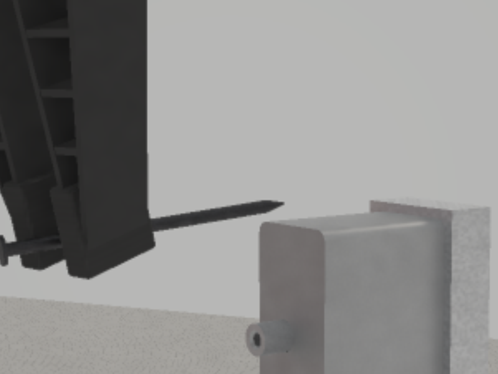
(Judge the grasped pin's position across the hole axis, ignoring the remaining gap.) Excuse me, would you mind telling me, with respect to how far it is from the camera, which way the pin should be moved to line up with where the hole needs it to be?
Farther from the camera

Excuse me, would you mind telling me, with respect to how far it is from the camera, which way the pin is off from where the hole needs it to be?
Too near the camera

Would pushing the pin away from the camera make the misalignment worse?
No

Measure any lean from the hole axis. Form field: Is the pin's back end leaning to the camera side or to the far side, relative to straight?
The back end leans 14° to the far side.

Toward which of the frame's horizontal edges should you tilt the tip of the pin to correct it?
Toward the bottom edge

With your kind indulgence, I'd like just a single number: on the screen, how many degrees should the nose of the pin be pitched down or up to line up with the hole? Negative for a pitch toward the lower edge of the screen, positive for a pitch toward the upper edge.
-4°

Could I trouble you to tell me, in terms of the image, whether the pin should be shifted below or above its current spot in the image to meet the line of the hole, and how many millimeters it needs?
Below, 30.6 mm
